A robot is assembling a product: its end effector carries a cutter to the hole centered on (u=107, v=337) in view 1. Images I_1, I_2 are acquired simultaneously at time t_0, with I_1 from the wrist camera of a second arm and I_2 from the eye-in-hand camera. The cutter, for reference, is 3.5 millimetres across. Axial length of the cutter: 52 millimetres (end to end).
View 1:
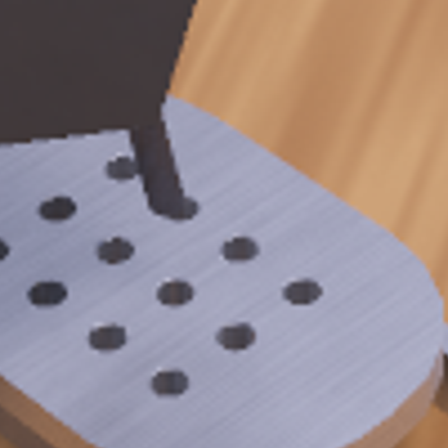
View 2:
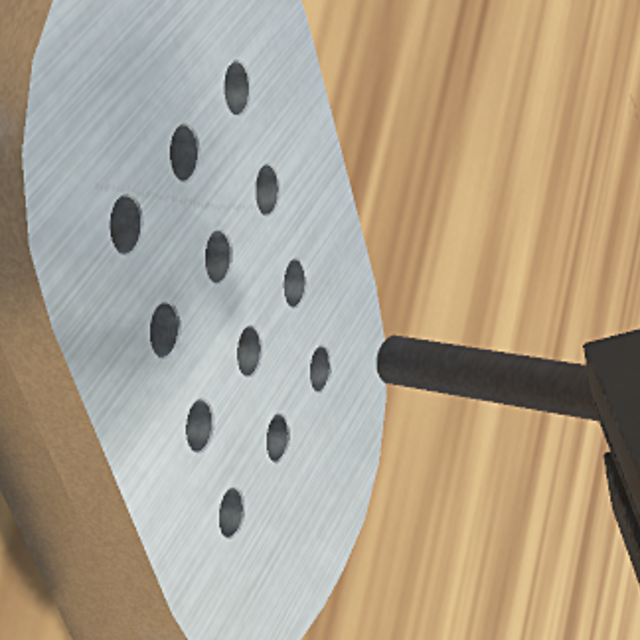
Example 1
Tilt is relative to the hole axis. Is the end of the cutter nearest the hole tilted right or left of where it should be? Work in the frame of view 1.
right

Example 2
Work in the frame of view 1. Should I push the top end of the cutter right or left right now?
Right

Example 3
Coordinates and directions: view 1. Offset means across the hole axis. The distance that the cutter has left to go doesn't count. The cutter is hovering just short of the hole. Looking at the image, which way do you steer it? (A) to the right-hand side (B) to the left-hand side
B

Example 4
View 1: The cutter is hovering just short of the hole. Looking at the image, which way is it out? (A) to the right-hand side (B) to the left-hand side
A

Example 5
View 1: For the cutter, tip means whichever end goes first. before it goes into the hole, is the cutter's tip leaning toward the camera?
no

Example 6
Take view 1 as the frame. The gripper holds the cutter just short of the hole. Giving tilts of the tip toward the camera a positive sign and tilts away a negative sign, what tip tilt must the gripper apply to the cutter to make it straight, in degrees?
+5°

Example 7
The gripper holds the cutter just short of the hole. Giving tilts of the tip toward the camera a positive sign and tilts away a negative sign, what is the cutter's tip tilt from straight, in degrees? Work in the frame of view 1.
-5°

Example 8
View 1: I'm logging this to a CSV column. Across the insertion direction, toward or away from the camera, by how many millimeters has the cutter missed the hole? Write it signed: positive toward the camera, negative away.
-5

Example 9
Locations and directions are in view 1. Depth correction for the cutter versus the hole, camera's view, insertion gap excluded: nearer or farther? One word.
nearer
